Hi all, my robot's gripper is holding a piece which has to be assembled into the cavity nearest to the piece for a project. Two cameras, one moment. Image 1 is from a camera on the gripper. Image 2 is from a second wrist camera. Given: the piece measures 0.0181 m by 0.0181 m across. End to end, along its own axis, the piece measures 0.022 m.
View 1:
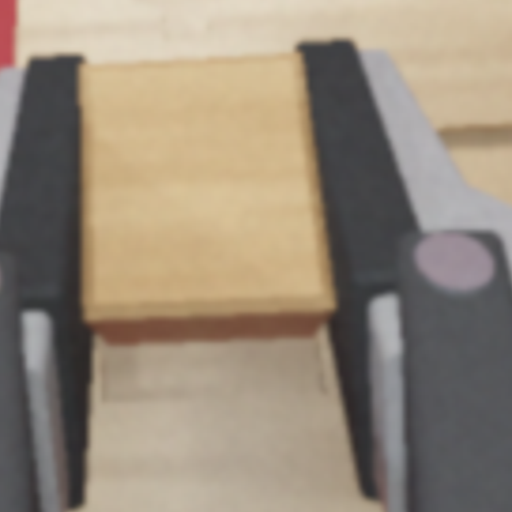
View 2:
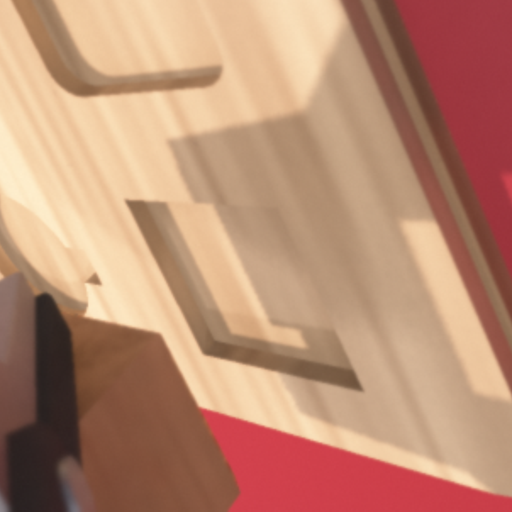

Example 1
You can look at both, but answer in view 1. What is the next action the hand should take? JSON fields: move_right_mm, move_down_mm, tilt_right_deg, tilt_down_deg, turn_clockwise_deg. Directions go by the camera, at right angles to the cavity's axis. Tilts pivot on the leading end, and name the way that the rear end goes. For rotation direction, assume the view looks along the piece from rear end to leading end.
{"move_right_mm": -0.1, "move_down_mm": 1.4, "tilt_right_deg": 0, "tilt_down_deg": 0, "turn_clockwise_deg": 0}
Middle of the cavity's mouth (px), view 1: [203, 270]
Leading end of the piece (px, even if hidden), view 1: [202, 228]
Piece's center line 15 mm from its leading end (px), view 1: [200, 195]
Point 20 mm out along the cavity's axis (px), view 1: [201, 237]
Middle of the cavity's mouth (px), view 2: [236, 289]
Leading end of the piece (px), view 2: [137, 387]
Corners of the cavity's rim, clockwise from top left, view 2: [123, 199], [277, 207], [364, 392], [203, 354]
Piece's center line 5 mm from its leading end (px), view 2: [105, 425]
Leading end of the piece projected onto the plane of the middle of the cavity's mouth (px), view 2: [225, 286]
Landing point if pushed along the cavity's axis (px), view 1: [204, 255]
